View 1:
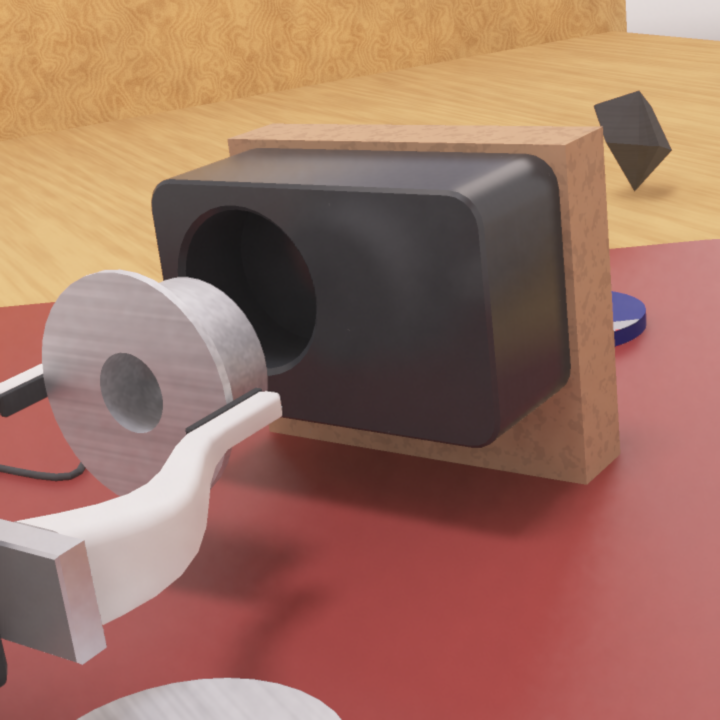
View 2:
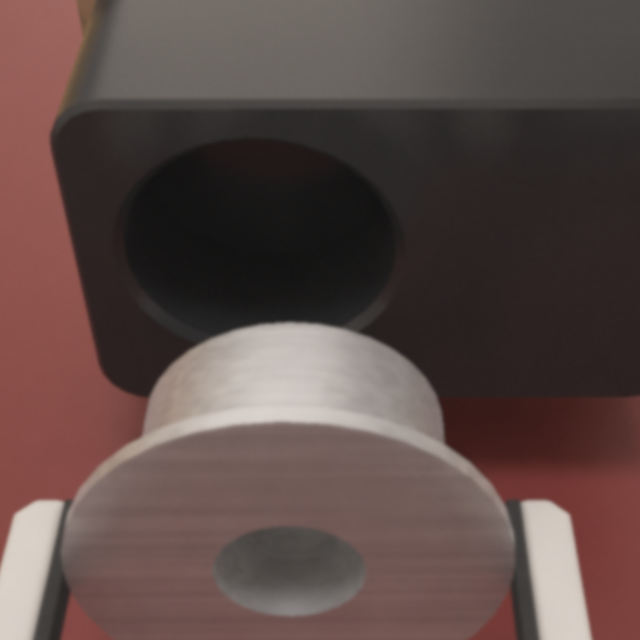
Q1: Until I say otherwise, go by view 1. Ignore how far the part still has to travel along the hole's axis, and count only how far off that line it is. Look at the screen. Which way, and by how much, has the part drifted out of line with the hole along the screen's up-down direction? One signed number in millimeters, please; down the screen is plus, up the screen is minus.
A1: +9.0 mm

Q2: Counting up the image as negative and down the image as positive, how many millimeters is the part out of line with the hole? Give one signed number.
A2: +9.0 mm

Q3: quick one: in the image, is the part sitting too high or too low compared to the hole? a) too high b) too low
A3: b

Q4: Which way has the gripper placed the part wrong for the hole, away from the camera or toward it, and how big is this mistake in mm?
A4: Toward the camera, 1.7 mm.

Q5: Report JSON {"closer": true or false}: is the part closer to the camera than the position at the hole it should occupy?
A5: {"closer": true}

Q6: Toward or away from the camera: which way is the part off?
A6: Toward the camera

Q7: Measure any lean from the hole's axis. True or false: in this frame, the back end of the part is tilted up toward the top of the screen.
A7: True

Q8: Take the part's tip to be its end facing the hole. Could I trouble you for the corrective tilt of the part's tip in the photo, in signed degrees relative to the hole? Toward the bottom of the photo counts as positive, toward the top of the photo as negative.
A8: -2°

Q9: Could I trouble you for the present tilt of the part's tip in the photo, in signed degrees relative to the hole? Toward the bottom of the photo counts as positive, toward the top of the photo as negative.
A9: +2°
